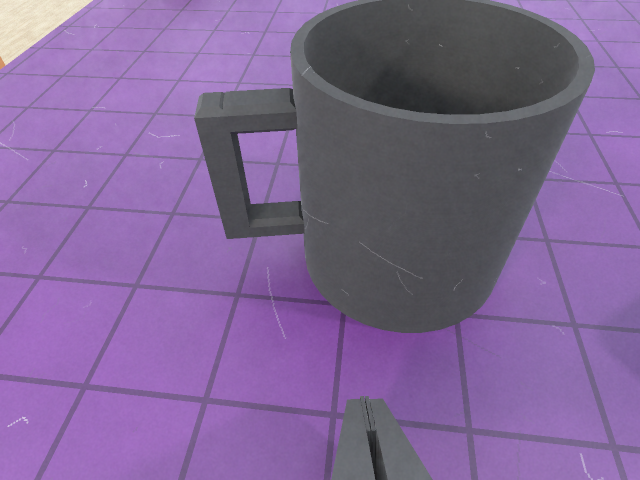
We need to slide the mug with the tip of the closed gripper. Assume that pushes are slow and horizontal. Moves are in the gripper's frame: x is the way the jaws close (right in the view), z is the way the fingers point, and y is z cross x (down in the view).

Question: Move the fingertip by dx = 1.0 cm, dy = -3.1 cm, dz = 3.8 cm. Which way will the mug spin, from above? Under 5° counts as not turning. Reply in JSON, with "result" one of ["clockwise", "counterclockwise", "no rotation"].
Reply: {"result": "no rotation"}

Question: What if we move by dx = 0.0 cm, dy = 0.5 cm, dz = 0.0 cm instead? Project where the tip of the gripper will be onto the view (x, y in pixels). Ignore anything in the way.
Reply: (364, 442)
